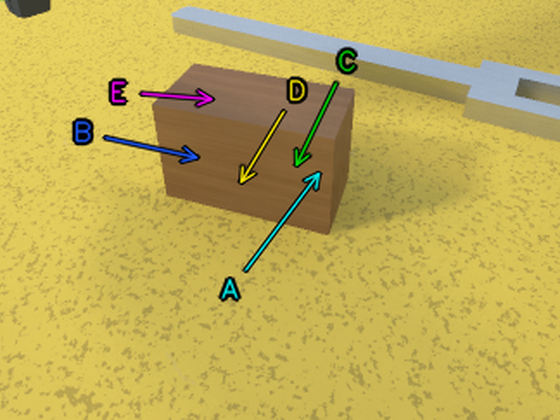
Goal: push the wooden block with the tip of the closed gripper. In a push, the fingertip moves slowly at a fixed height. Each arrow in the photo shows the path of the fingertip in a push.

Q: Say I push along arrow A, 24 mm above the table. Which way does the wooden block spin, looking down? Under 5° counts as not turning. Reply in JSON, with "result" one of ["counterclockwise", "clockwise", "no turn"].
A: {"result": "counterclockwise"}
